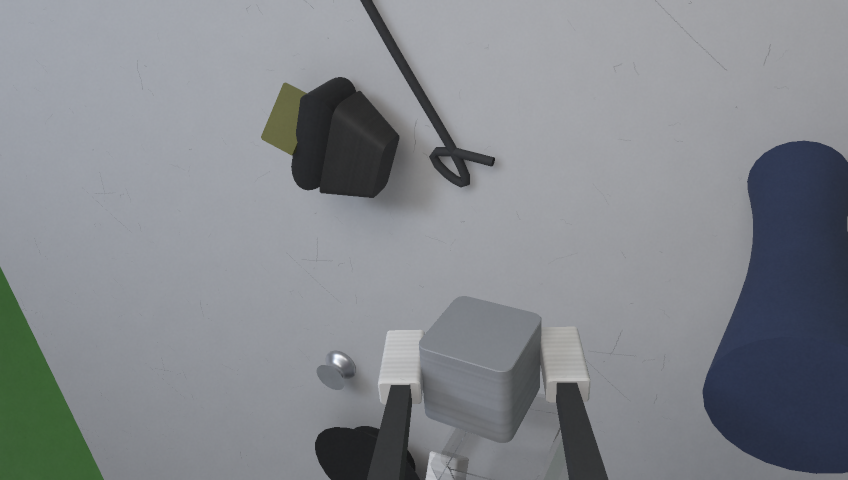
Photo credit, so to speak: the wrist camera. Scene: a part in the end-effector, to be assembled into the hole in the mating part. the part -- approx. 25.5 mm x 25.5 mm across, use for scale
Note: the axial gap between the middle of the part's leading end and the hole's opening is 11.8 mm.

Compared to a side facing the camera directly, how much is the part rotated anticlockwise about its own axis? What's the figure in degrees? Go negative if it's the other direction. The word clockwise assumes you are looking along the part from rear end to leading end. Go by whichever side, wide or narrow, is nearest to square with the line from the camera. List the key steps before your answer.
Across its leading end, its midline runs from (442, 386) to (526, 413)
Square to the camera, that would run from (437, 400) to (529, 398)
So it's rolled about 25° clockwise
Final answer: -25

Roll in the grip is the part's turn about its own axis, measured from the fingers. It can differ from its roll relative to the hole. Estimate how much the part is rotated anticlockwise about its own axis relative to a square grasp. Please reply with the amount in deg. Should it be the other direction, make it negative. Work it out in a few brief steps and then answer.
Across its leading end, its midline runs from (442, 386) to (526, 413)
Square in the fingers, that would run from (437, 400) to (529, 398)
So it's rolled about 25° clockwise
Final answer: -25

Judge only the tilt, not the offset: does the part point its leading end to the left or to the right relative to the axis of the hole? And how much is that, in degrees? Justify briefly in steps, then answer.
Leading end at (483, 399)
20 mm back along its center line: (481, 342)
If it were straight, that would be at (462, 345)
The difference has a component of 18.8 px to the right
At about 3.81 px/mm, that's 18.8 / 3.81 = 4.9 mm
Its rear end leans asin(4.9 / 20) = 14° that way, so its leading end points to the left
Final answer: left, 14°

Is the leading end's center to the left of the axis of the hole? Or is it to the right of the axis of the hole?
left

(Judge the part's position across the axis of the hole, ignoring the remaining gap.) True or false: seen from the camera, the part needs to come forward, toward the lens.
True

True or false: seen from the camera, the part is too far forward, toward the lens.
False

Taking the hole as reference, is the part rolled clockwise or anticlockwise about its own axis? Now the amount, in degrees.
anticlockwise, 2°

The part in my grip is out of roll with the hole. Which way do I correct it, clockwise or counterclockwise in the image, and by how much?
Clockwise, by 2°.

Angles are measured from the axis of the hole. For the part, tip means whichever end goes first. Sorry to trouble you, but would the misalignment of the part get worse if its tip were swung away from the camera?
Yes

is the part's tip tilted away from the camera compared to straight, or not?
yes
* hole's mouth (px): (503, 433)
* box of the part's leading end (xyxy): [420, 359, 542, 447]
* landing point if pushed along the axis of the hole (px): (494, 428)
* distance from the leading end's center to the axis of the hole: 3.5 mm
